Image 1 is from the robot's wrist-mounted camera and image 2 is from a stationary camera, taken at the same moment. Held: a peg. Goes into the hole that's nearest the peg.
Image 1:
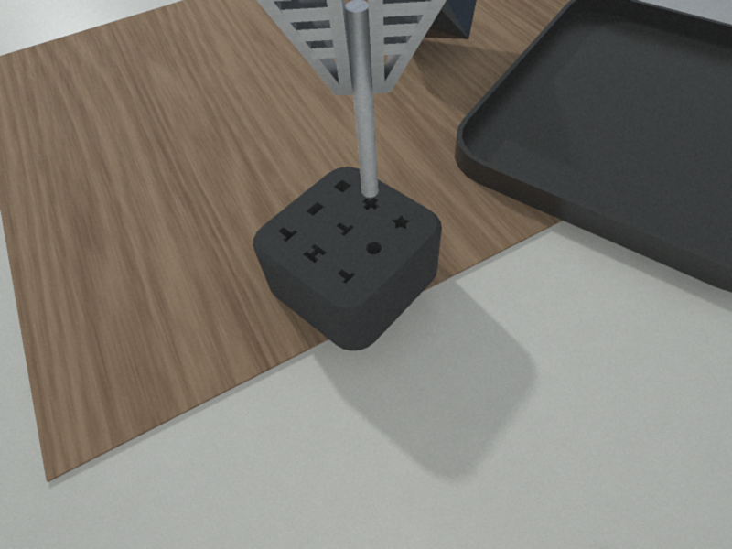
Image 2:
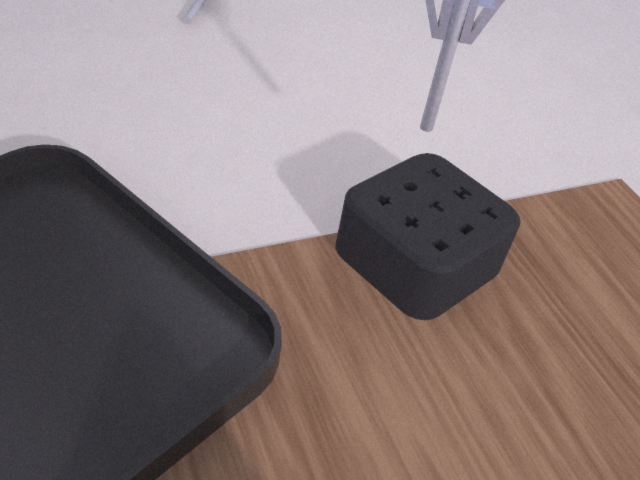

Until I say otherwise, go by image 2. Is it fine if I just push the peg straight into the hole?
Yes. It's lined up and straight, so slide it straight in.

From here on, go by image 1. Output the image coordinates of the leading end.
(370, 191)

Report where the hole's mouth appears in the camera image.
(373, 247)

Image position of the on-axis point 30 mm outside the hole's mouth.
(369, 188)

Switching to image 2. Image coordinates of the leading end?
(426, 127)

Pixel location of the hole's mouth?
(410, 186)

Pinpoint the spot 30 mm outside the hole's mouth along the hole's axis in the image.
(427, 125)

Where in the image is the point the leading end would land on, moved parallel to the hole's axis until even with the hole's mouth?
(410, 186)

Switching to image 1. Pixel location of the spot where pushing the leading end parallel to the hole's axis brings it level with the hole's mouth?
(374, 248)

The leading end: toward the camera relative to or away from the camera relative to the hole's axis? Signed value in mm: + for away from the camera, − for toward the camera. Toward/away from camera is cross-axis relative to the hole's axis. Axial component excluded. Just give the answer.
0.0
